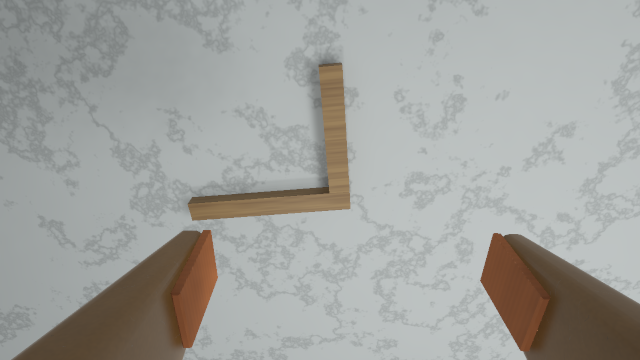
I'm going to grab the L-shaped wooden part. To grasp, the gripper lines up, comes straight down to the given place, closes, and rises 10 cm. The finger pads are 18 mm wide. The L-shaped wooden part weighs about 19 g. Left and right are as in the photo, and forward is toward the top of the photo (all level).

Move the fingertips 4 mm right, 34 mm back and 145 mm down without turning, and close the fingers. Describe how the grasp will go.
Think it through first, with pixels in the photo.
Open fingertips: (280, 163) and (395, 164)
Their height above the table: 7 mm
Way in: clear.
The fingers overlap it by 3 mm from their tips.
Width at the pads: 15 mm
Once gripped, the pads press on it head-on.
Weight: about 19 g
Center of mass: (296, 174), 30 mm horizontally from the middle of where it's gripped
The pads can hold that.
Answer: It's held firmly, and lifts cleanly.

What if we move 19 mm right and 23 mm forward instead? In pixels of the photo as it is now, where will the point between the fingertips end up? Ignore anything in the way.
(422, 187)

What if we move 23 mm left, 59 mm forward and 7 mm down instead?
(262, 41)
